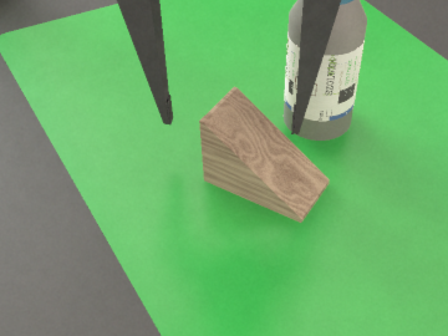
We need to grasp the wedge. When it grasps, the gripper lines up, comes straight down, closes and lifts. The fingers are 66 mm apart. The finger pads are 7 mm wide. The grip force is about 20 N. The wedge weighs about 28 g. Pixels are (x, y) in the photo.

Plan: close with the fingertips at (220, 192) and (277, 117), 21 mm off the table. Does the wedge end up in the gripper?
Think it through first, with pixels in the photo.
Way in: clear.
The fingers overlap it by 11 mm from their tips.
Width at the pads: 33 mm
Once gripped, the pads press on it head-on.
Weight: about 28 g
Center of mass: (253, 157), 0 mm horizontally from the middle of where it's gripped
The pads can hold that.
Answer: Yes
